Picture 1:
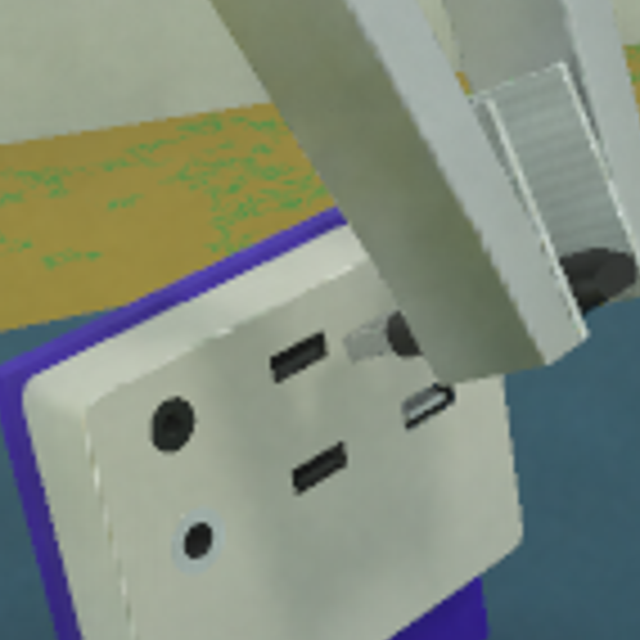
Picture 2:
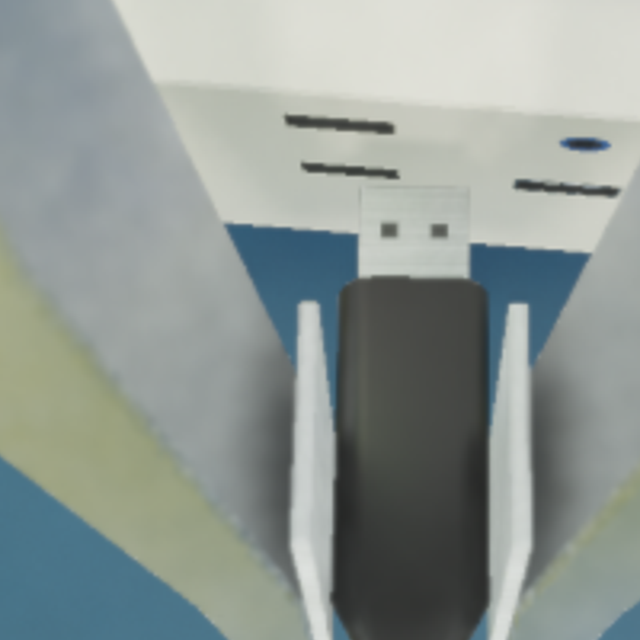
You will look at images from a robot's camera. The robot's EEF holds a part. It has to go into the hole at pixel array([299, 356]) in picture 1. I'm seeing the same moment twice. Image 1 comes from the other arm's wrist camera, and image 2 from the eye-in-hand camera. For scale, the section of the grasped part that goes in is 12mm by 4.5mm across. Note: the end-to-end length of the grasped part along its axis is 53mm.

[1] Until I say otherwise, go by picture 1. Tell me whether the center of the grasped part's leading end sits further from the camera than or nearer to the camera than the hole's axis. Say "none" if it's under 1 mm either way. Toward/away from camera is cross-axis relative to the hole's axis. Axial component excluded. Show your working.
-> Picture 1: tip at x=368, y=336, hole at x=299, y=356
Picture 2: tip at x=414, y=196, hole at x=339, y=124
Let g be the gap along the axis, d the offset away from picture 1's camera, and s the offset downward in picture 1
s ≈ -6.2 mm
In picture 1 it looks 10.1 mm out along the axis: 0.7 g + 0.71 d + 0.01 s = 10.1
In picture 2 it looks 9.0 mm across the axis (right is positive): 0.88 d - 0.48 s = 9.0
Solving: g = 7.6 mm, d = 6.8 mm
=> further

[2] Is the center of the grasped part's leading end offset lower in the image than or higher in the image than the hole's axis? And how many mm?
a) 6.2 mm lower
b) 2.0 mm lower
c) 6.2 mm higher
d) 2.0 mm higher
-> c

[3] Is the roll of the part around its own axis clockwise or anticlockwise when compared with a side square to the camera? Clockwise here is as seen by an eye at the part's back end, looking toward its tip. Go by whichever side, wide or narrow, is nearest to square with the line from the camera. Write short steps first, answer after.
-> Across its tip, its midline runs from x=363, y=324 to x=373, y=349
Square to the camera, that would run from x=365, y=323 to x=371, y=349
So it's rolled about 12° anticlockwise
=> anticlockwise

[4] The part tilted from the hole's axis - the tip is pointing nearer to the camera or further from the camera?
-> further
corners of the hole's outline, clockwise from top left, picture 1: x=269, y=357, x=323, y=329, x=328, y=355, x=274, y=385
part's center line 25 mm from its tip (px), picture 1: x=476, y=310
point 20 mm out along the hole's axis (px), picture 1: x=385, y=380
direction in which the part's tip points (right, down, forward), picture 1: [-0.65, 0.17, 0.74]
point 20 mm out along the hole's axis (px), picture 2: x=324, y=303
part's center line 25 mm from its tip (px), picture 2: x=412, y=402
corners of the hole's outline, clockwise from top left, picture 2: x=282, y=113, x=394, y=122, x=395, y=135, x=286, y=126
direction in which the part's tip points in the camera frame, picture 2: [0.02, -0.96, 0.29]
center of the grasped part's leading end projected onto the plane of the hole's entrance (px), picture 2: x=420, y=127
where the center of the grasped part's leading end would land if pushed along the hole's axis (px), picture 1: x=337, y=328

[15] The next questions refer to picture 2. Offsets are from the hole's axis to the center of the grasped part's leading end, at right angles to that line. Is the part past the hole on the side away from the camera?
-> No

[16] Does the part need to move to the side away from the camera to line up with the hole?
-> Yes
